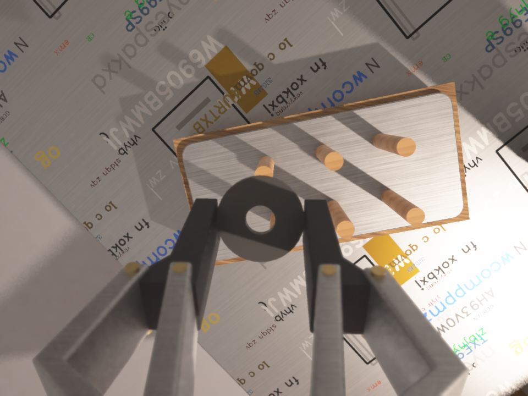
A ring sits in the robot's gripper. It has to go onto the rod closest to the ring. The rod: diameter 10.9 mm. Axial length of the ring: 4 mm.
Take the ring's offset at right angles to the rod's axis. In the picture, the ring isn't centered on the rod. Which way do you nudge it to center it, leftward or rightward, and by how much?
Leftward, 1.4 mm
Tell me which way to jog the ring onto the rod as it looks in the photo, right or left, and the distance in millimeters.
Left, 1.4 millimeters
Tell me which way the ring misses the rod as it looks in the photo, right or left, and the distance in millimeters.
Right, 1.4 millimeters
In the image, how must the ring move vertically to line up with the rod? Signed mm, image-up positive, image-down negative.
+7.9 mm
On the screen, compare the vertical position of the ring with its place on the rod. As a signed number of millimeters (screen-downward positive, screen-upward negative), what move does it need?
-7.9 mm
